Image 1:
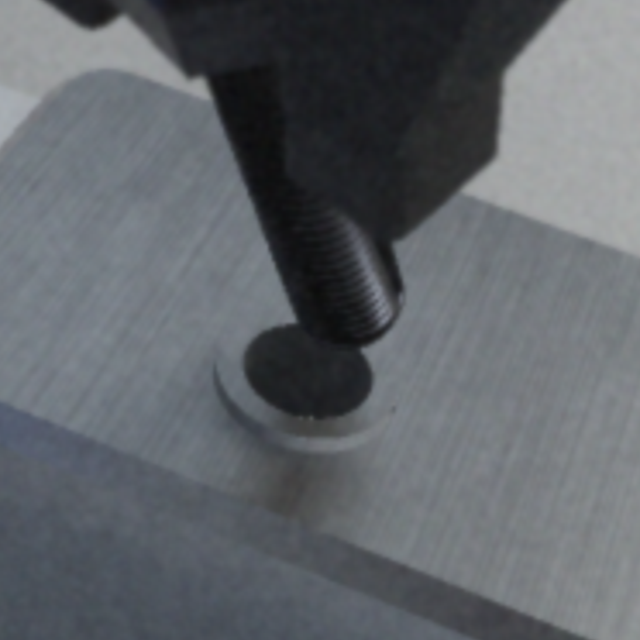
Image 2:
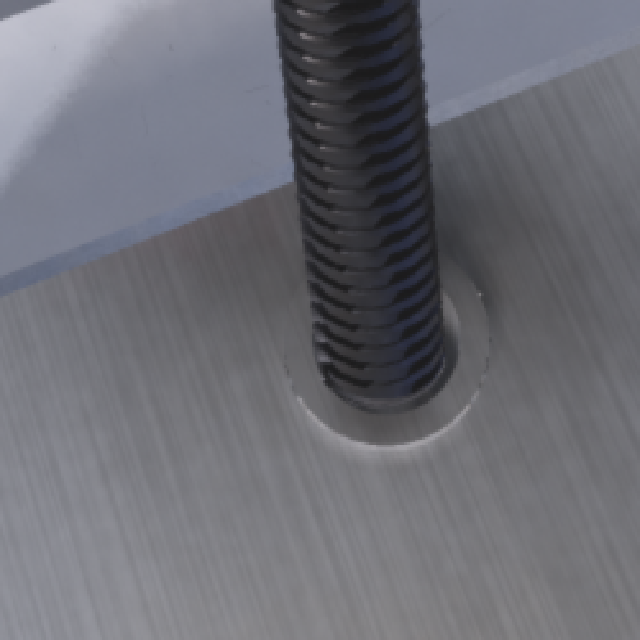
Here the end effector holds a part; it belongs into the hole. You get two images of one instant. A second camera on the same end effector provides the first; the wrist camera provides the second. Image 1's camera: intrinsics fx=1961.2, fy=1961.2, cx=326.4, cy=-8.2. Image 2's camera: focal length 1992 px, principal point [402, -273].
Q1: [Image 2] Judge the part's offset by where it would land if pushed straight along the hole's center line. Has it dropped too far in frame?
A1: Yes
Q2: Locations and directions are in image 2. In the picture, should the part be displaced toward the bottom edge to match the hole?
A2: No
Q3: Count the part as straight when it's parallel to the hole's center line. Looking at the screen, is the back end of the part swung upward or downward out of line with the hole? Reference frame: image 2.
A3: upward
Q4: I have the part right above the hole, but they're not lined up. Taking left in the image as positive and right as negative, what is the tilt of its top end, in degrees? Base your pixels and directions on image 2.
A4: 4°
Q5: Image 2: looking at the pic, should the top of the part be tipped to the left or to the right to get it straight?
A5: right
